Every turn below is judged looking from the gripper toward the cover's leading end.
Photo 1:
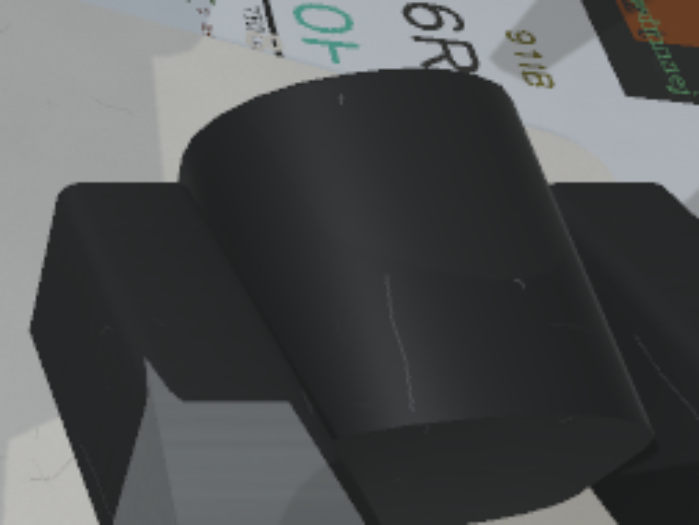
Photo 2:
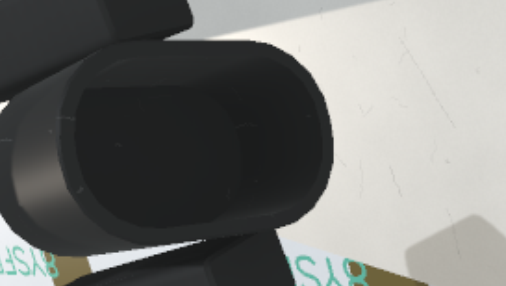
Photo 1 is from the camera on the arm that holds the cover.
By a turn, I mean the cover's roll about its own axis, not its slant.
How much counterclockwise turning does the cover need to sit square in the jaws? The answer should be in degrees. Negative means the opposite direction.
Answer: -15
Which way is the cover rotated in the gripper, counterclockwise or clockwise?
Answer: Counterclockwise
